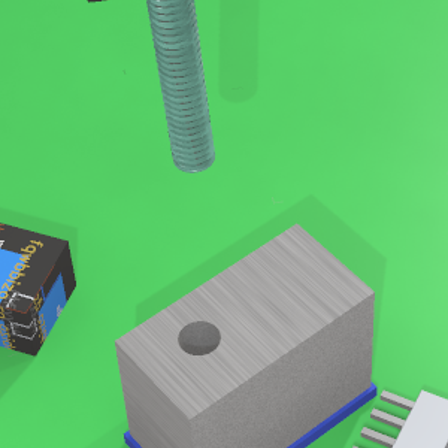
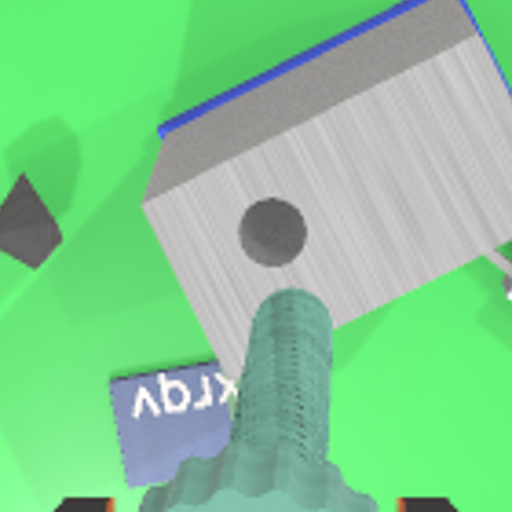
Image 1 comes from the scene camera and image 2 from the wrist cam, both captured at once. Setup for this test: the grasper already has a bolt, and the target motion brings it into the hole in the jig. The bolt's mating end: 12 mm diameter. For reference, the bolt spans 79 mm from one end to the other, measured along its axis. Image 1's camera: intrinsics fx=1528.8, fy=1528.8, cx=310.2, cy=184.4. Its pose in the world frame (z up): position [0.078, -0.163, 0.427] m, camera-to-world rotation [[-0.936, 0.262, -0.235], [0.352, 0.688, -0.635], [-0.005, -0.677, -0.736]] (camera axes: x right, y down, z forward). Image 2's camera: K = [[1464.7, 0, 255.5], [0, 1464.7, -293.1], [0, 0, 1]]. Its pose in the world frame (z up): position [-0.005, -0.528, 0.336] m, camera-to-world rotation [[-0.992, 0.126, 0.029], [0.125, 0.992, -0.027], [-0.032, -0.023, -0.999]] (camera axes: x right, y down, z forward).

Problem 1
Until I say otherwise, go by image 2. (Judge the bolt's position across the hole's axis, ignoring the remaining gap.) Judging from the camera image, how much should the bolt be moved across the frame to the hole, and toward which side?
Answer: 4.0 mm toward the left

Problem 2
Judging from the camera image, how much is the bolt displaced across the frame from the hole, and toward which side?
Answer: 4.0 mm toward the right

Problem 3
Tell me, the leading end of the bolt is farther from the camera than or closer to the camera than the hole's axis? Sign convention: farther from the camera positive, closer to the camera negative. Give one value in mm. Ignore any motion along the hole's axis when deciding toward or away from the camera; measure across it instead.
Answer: -9.4

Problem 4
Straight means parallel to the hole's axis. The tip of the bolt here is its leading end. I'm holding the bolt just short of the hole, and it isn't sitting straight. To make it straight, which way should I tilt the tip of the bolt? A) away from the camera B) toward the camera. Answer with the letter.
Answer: B

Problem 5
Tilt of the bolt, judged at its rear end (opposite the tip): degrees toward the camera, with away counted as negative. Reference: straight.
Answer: 2°
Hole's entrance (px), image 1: (199, 338)
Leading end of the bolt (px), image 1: (194, 158)
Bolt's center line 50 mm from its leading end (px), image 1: (173, 18)
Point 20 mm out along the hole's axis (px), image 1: (195, 297)
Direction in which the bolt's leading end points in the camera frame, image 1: [0.05, 0.69, 0.72]
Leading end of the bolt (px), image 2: (293, 327)
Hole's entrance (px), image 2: (272, 232)
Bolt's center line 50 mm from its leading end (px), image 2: (271, 497)
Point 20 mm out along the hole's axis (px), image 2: (270, 270)
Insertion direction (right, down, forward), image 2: [0.03, 0.02, 1.00]
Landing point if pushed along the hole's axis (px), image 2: (295, 184)
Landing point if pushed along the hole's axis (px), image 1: (207, 312)

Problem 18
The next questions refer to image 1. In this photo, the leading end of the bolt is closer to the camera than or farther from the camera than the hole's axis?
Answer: Farther

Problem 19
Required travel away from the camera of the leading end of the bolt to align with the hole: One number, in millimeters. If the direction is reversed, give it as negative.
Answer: -9.6
